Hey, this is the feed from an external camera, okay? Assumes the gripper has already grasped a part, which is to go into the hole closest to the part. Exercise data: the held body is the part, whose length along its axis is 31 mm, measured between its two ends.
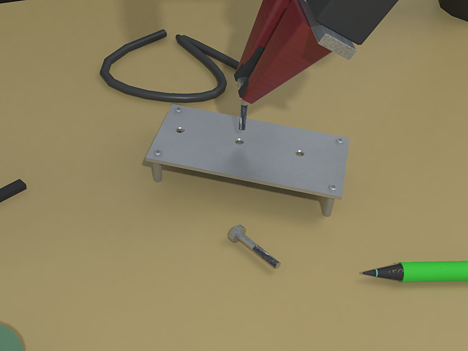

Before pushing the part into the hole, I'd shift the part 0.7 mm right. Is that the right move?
No. That move goes the wrong way. Tilt the part's top 6° towards the camera, pivoting on its lower end. Shift the part 0.7 mm left. Then push it straight in.
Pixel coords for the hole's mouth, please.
(239, 141)
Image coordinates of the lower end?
(242, 129)
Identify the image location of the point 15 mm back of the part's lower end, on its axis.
(244, 106)
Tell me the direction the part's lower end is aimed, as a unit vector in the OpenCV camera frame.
[-0.07, 0.81, 0.58]
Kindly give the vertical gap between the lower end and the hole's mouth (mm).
9.0 mm
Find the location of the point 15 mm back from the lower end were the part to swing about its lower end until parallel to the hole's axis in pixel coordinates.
(244, 107)
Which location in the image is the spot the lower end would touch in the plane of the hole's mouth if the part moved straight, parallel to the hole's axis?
(240, 141)
